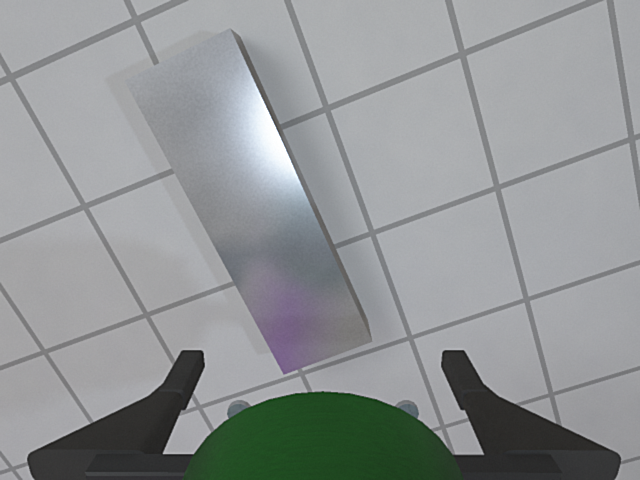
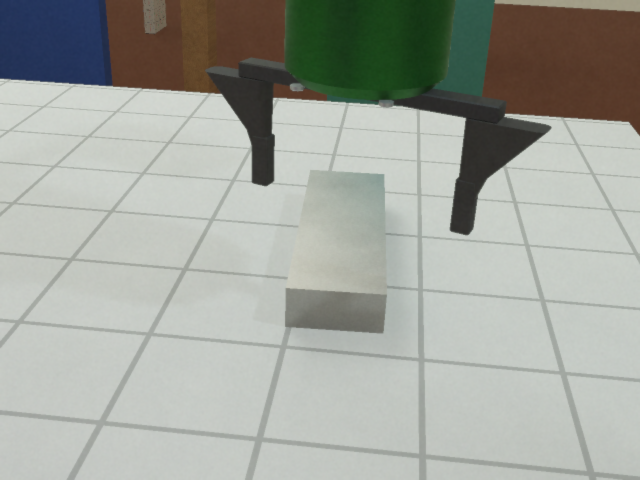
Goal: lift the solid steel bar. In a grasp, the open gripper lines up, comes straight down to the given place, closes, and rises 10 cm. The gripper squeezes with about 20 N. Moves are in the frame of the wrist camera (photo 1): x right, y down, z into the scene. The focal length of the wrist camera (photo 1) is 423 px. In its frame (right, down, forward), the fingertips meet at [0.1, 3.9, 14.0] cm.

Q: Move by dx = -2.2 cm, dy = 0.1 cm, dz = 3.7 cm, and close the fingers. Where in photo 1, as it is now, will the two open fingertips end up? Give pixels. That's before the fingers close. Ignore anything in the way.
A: [176, 336] and [363, 336]

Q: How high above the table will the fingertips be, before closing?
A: 1.2 cm

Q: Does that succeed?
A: No.

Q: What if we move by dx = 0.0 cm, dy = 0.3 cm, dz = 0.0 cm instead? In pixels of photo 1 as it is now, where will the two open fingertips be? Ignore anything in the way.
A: [204, 366] and [441, 366]
